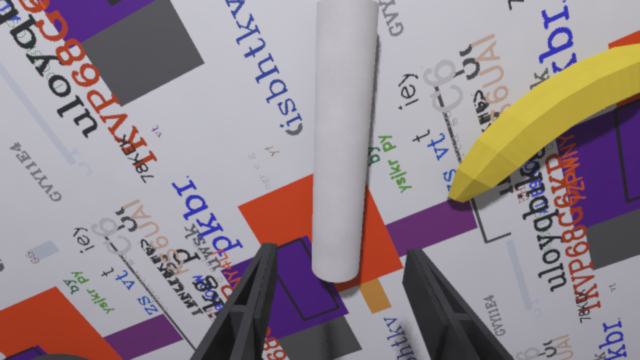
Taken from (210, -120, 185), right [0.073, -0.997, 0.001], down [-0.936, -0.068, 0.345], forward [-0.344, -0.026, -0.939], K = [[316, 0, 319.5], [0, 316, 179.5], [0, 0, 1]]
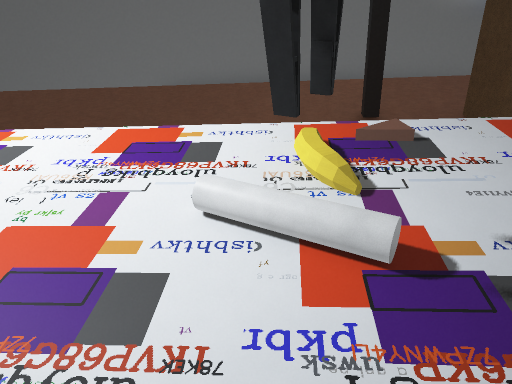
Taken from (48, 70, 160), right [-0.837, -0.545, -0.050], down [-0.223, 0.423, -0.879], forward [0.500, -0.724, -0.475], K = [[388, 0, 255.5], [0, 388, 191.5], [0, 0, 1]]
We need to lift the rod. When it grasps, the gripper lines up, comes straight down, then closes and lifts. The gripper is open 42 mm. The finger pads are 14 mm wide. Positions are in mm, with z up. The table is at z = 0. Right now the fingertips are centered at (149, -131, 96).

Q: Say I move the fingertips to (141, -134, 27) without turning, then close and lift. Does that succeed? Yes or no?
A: No

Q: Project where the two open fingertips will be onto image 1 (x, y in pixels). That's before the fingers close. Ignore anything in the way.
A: (298, 198) and (375, 201)

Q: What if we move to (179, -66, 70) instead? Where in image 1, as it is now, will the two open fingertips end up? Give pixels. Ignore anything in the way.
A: (111, 139) and (225, 144)

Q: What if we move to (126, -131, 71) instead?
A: (283, 272) and (380, 275)
